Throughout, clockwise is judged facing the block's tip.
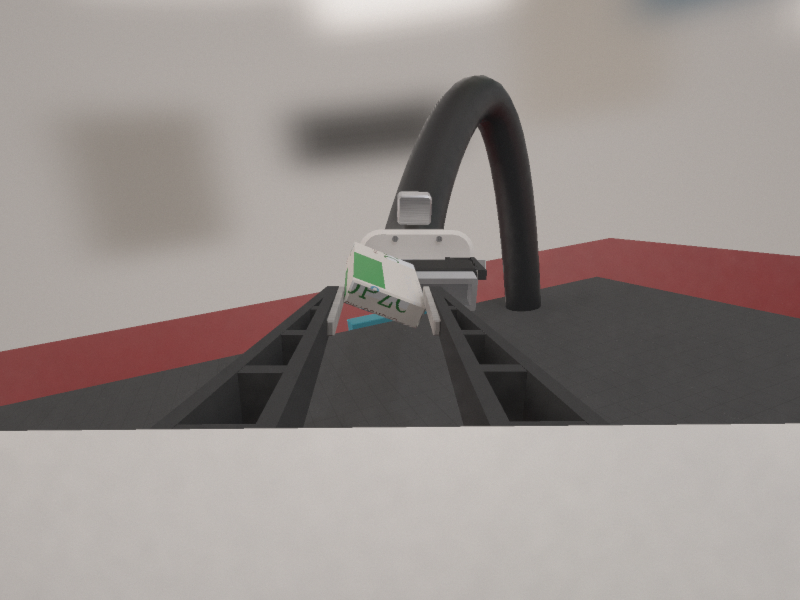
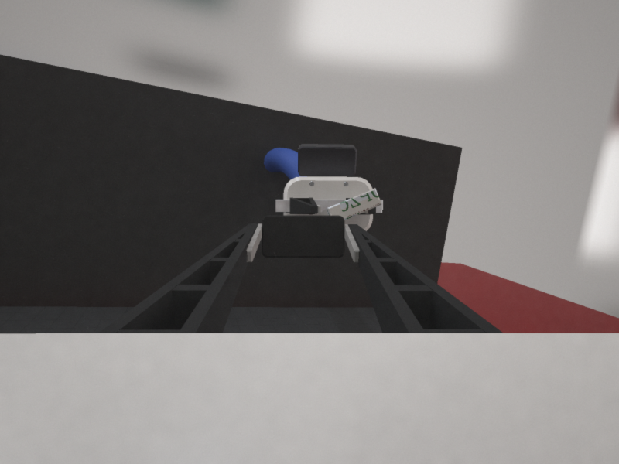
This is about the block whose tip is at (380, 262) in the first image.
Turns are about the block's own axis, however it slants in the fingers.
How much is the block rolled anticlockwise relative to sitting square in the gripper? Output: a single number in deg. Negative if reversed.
23
